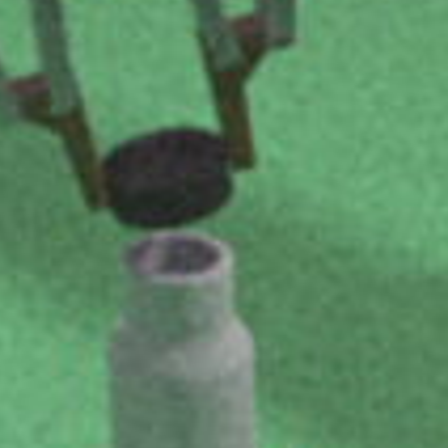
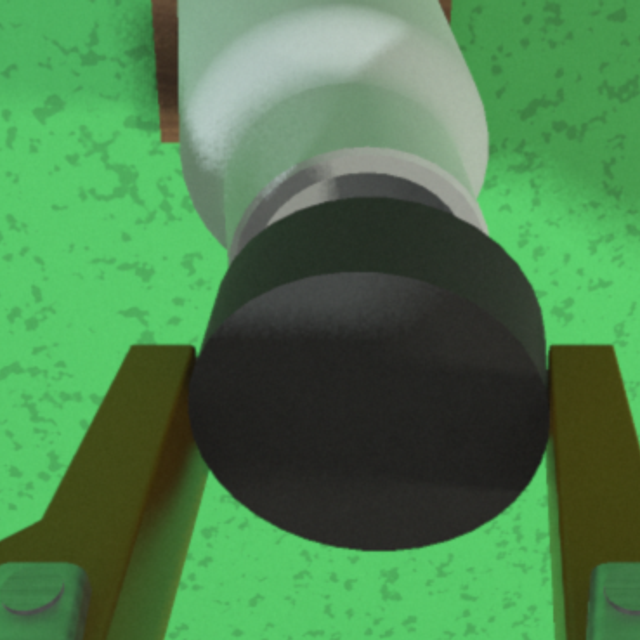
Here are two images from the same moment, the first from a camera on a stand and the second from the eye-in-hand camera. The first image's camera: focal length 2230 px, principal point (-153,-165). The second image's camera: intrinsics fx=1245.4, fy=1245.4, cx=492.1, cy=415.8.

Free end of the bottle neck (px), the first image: (175,255)
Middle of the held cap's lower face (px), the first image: (172,199)
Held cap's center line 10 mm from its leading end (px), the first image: (164,167)
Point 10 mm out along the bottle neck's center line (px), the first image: (174,222)
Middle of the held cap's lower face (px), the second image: (379,341)
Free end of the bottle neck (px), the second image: (363,269)
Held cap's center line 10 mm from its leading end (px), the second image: (372,401)
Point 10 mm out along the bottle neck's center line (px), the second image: (373,318)
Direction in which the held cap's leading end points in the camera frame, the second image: [0.00, -0.63, 0.77]
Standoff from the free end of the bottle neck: 16.5 mm
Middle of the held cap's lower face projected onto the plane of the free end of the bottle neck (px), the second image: (361,259)
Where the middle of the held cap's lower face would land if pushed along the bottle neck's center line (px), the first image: (174,253)

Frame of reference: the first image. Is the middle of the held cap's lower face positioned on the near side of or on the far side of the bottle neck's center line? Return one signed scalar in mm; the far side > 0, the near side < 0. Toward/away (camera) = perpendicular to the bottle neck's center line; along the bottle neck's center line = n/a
+1.4

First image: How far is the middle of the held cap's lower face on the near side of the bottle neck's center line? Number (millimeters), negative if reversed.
-1.4

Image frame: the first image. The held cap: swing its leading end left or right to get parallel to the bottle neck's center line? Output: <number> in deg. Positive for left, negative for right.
+11

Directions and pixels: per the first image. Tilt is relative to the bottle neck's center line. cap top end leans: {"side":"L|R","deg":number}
{"side":"L","deg":11}

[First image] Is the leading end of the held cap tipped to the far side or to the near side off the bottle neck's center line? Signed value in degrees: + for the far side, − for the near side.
+2
